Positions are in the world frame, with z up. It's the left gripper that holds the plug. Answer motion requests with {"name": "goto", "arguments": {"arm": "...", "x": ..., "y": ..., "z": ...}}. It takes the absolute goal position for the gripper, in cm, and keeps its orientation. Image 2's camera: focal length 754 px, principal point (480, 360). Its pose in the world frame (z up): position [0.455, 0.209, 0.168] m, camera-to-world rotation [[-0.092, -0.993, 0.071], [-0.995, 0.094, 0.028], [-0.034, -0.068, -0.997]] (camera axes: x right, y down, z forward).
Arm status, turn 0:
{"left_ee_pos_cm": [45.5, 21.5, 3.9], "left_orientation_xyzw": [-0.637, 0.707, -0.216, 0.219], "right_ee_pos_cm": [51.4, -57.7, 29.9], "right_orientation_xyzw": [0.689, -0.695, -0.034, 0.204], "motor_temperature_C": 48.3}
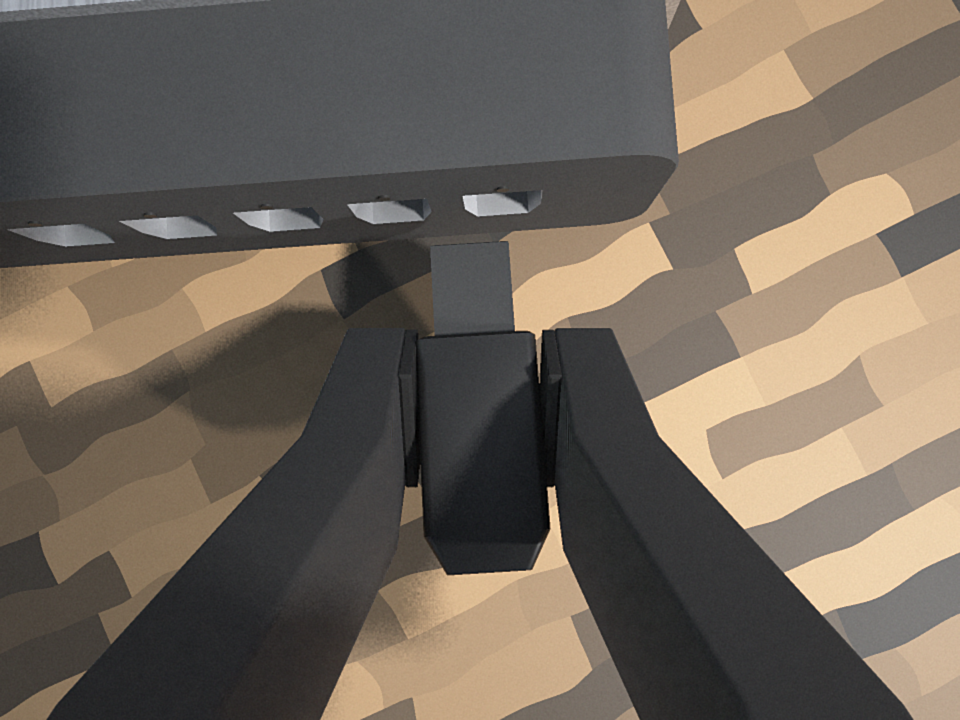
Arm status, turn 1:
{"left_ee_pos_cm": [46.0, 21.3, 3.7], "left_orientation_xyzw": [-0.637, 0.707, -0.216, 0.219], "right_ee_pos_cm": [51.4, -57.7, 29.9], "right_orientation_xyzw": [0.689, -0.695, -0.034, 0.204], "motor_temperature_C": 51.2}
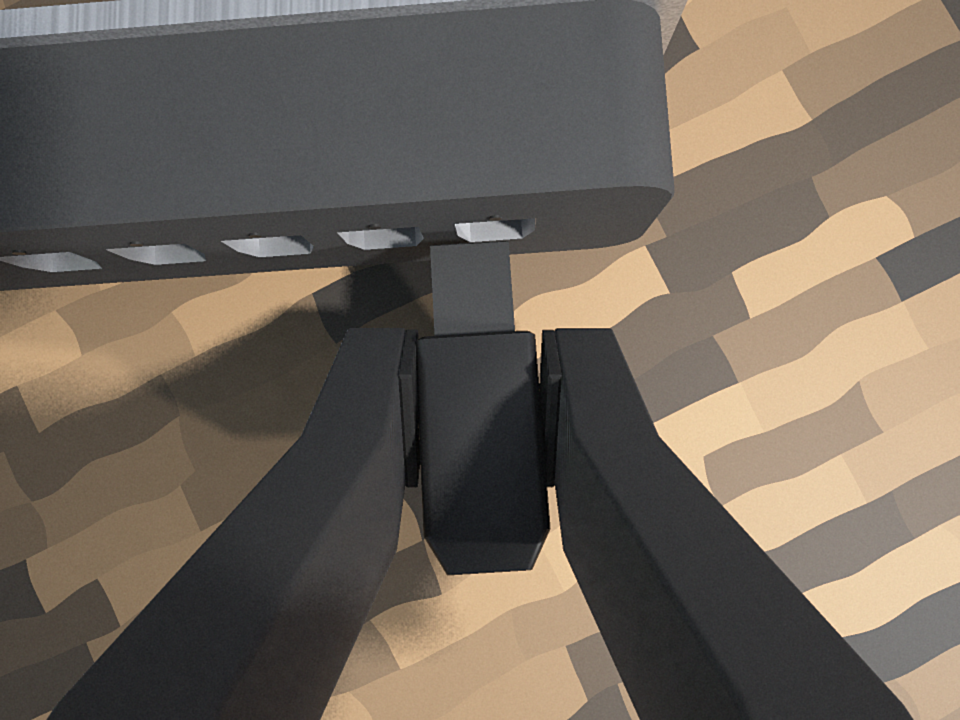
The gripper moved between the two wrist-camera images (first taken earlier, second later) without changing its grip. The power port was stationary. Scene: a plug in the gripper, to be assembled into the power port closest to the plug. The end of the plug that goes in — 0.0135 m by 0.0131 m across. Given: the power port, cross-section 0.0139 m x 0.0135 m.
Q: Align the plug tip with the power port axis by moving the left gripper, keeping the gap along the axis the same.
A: {"name": "goto", "arguments": {"arm": "left", "x": 46.0, "y": 20.8, "z": 3.8}}
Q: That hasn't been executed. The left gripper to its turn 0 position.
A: {"name": "goto", "arguments": {"arm": "left", "x": 45.5, "y": 21.5, "z": 3.9}}
